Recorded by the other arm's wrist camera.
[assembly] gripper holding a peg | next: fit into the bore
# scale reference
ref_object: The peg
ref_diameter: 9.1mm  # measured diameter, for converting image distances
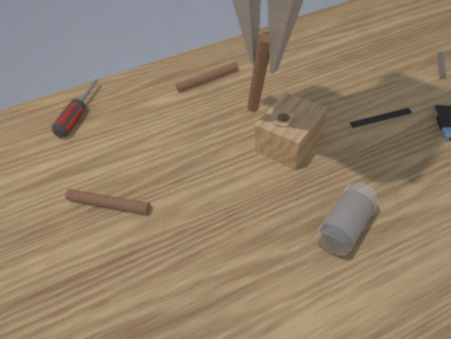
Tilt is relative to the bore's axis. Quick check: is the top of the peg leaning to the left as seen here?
No.

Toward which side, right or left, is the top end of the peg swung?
right

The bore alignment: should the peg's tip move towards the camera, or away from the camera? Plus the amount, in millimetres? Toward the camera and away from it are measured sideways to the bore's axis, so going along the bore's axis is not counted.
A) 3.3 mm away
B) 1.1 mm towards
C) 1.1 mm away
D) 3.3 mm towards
D

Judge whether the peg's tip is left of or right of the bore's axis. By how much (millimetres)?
left, 24.4 mm

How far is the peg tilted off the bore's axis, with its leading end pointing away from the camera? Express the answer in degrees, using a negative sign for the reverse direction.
13.4

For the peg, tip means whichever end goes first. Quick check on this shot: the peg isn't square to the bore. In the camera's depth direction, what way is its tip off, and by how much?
Away from the camera, 13.4°
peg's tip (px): (252,107)
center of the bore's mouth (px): (283,117)
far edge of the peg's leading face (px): (253,103)
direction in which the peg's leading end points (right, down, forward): [-0.04, 0.43, 0.90]
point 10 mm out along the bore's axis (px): (284,107)
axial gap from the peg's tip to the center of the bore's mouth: 7.4 mm
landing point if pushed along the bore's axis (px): (252,114)
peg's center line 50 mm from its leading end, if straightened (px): (251,50)
